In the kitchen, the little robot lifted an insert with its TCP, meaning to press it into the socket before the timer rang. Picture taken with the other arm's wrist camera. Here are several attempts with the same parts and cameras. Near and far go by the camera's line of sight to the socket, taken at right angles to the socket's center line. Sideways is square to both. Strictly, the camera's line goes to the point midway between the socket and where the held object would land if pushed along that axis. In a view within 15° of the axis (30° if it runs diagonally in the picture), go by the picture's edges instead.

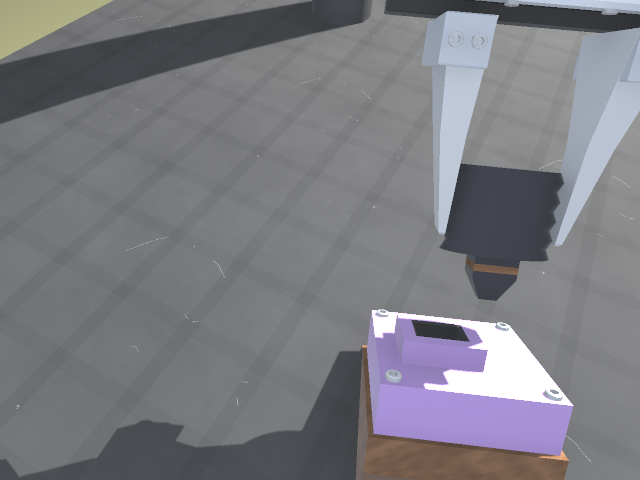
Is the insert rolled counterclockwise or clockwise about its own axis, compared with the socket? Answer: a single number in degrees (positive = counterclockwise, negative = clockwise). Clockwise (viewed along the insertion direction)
0
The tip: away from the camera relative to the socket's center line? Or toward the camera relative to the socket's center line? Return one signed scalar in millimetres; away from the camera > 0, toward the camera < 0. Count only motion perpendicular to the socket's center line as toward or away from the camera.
6.7
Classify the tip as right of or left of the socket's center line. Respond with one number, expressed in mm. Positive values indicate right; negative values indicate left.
17.2
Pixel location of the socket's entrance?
(439, 330)
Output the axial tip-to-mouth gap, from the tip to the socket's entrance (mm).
17.5 mm

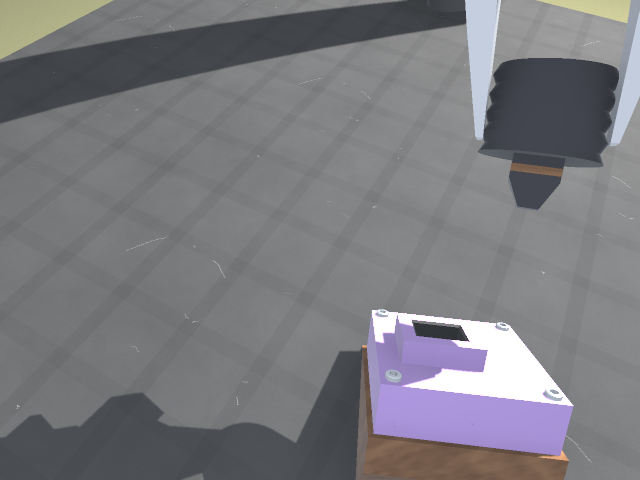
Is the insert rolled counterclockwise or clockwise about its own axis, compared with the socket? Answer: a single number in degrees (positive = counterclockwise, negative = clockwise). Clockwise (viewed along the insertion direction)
-19
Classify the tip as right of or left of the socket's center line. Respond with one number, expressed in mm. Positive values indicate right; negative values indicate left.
26.2
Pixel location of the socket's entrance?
(439, 330)
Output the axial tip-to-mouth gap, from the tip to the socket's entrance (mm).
60.8 mm

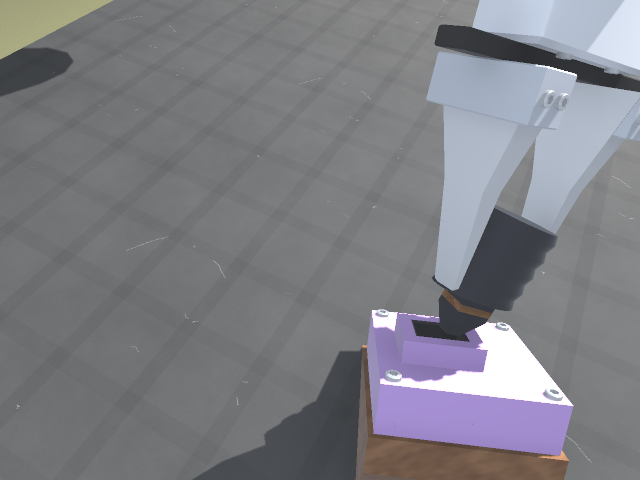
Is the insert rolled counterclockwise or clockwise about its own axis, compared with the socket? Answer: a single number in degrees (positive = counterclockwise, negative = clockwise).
26
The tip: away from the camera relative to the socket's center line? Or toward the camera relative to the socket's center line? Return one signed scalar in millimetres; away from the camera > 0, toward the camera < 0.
-2.9
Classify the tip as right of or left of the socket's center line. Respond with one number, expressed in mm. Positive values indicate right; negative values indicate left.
4.3
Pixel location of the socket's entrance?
(439, 330)
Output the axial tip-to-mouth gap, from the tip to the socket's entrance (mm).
1.8 mm

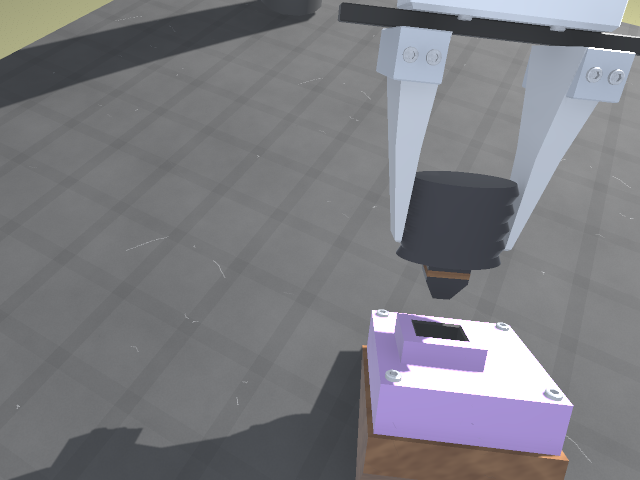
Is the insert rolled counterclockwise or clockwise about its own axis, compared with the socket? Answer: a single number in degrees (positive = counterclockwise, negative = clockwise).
2
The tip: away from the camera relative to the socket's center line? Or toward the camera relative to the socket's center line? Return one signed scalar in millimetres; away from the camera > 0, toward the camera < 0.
11.2
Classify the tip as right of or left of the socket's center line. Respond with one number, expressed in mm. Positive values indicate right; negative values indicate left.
-2.3
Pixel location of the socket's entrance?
(439, 330)
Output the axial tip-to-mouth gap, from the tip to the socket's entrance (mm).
12.5 mm

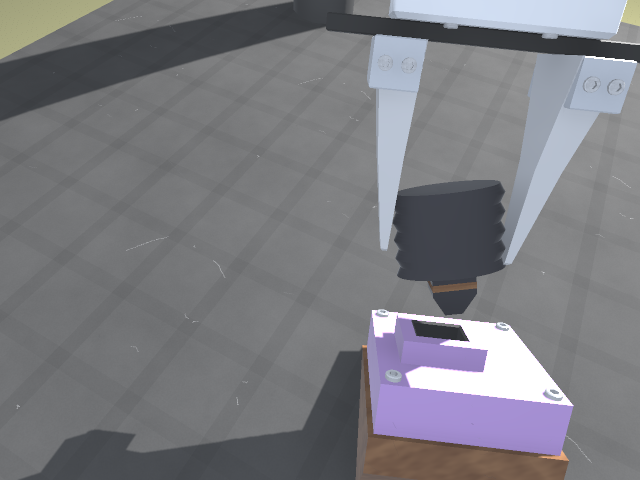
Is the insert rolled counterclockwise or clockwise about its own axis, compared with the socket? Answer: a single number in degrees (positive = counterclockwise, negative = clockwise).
1
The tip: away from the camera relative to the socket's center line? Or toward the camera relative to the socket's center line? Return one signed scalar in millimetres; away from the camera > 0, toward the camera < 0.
3.8
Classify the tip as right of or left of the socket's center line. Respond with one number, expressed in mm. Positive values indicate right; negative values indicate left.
4.4
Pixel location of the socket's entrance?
(439, 330)
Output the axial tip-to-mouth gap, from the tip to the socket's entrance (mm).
8.7 mm

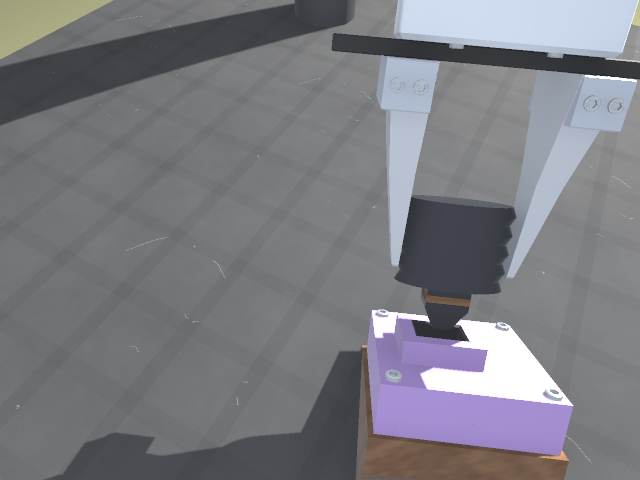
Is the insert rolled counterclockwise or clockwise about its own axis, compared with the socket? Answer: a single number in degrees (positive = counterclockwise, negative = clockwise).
0
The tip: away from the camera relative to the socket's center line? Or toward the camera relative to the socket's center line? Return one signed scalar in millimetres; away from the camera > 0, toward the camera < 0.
0.0
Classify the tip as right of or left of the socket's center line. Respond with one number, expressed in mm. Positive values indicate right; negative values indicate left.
0.0
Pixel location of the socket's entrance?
(439, 330)
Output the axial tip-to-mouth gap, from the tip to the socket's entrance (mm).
1.8 mm
